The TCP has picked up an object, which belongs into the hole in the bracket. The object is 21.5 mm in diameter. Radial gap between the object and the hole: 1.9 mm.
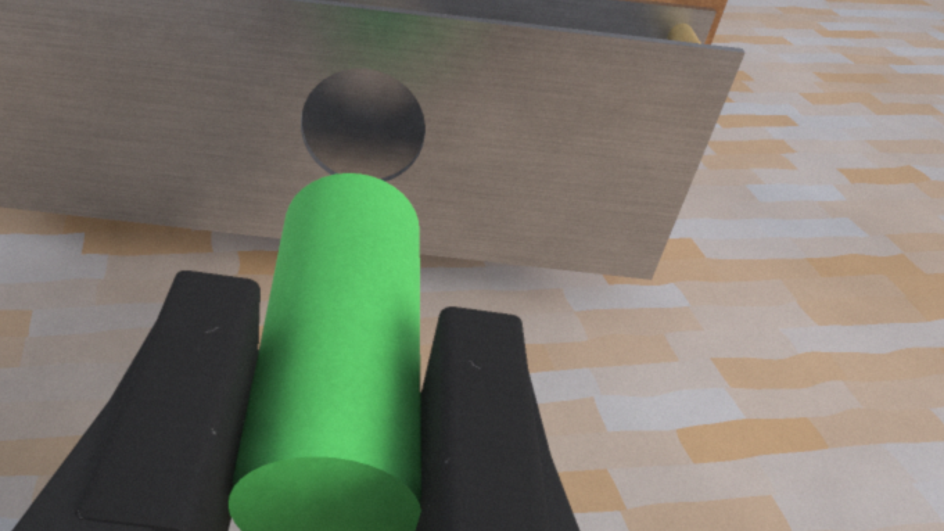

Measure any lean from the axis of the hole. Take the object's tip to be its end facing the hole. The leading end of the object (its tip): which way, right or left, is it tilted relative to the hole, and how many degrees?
Left, 3°
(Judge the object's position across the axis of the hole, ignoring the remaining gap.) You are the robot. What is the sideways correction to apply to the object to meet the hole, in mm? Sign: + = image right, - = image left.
-1 mm
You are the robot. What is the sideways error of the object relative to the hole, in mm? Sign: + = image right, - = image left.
+1 mm
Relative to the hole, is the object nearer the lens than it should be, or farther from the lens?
Nearer
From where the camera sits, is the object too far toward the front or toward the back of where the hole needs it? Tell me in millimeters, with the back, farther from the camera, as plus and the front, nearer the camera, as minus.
-4 mm
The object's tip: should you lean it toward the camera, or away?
away
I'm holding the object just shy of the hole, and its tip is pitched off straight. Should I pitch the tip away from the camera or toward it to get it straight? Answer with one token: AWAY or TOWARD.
AWAY
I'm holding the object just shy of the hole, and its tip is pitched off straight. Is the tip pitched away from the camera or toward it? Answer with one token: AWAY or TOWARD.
TOWARD
